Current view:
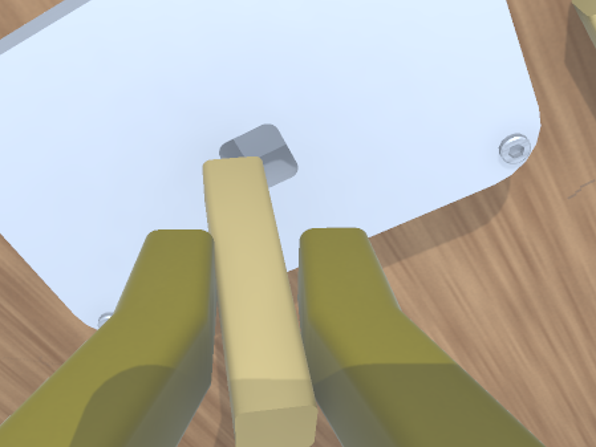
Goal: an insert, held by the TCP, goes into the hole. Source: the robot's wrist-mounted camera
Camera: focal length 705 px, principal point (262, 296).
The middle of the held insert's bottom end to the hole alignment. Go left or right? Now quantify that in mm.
Right, 4 mm
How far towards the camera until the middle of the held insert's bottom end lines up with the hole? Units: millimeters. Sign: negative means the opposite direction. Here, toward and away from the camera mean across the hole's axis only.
+1
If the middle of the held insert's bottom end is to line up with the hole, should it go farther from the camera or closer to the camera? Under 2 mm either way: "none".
none
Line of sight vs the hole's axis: 28°
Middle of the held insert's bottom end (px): (233, 182)
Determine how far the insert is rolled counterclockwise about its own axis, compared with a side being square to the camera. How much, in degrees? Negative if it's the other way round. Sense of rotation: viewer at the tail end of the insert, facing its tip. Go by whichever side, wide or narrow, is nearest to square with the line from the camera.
-6
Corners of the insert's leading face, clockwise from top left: (201, 160), (262, 155), (262, 202), (205, 207)
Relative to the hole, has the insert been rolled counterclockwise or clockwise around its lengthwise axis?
Clockwise
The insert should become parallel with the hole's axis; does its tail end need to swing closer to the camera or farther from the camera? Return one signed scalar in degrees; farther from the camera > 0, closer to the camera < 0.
-9
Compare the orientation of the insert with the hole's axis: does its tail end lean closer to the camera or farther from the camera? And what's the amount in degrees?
Farther, 9°
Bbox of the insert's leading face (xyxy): [201, 155, 262, 207]
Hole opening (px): (258, 160)
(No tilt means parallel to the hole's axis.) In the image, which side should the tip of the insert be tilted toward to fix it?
Right
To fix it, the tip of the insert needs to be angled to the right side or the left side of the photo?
It needs to be angled to the right side.
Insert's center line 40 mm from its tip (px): (267, 381)
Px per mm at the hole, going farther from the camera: 5.3
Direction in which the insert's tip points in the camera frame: [-0.14, -0.74, 0.66]
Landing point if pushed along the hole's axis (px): (234, 162)
